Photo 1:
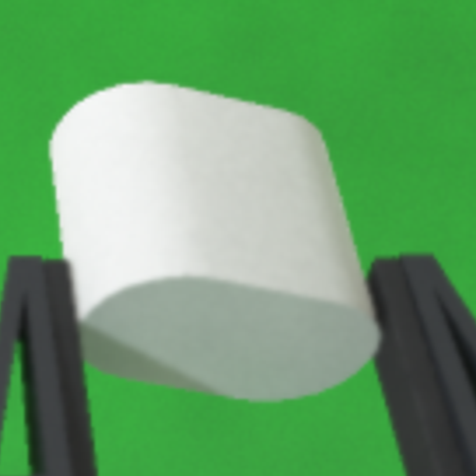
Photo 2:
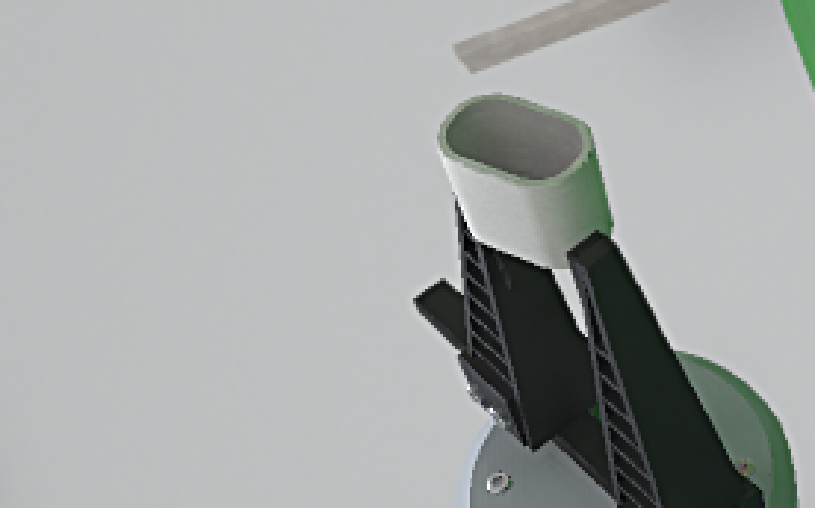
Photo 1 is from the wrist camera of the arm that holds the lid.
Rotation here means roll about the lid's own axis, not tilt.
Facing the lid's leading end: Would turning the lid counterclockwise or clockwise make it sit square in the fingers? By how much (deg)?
Clockwise, 19°

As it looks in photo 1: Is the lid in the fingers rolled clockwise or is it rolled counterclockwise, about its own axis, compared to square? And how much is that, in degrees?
Clockwise, 19°

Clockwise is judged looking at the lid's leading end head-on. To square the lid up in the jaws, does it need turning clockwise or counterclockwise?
Clockwise

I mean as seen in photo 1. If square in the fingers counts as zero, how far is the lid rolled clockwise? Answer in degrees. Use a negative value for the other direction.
+19

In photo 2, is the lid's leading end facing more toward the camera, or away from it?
Toward
